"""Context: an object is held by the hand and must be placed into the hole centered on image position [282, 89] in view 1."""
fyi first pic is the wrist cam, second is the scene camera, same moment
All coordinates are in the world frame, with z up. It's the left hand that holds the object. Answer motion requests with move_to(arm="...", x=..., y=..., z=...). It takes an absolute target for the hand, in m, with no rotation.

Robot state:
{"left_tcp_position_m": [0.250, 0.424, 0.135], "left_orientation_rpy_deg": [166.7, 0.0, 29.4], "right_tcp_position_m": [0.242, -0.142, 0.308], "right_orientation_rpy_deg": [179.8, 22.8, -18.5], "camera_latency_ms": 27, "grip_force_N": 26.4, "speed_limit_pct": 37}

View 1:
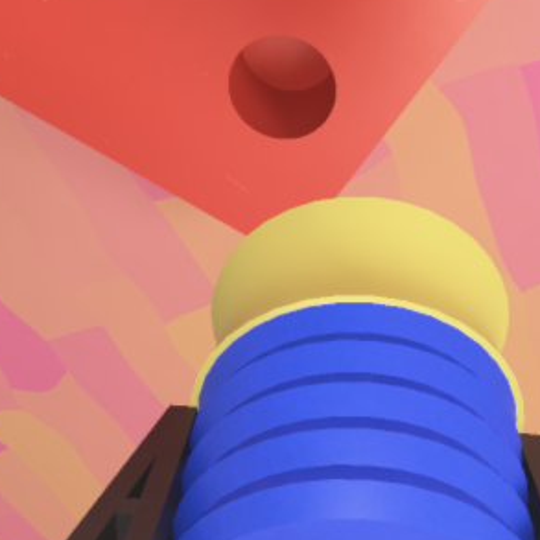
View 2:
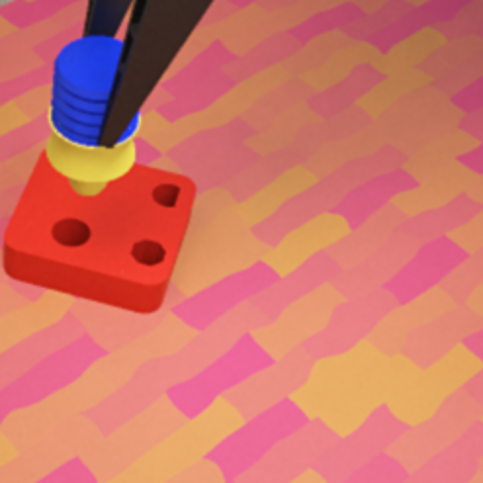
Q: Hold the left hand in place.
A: move_to(arm="left", x=0.250, y=0.424, z=0.135)
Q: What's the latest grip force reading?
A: 26.4 N
